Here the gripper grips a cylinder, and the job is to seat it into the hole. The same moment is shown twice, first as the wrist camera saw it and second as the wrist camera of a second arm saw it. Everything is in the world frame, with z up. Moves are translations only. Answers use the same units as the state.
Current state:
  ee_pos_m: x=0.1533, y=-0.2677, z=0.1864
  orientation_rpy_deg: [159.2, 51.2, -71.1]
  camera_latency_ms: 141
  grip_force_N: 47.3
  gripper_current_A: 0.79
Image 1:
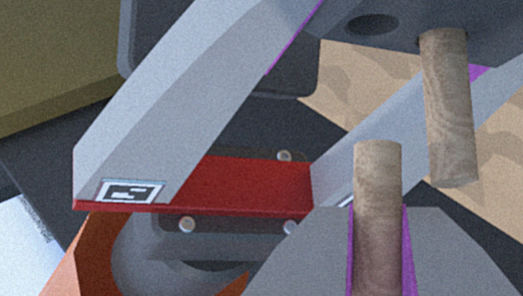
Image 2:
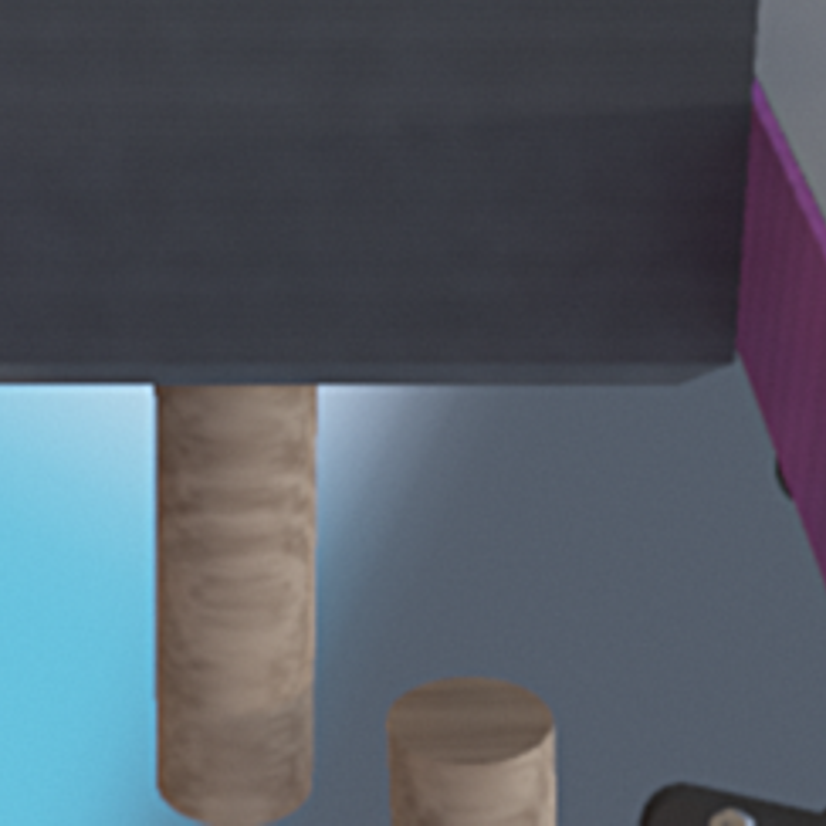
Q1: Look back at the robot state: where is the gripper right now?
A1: x=0.1533, y=-0.2677, z=0.1864
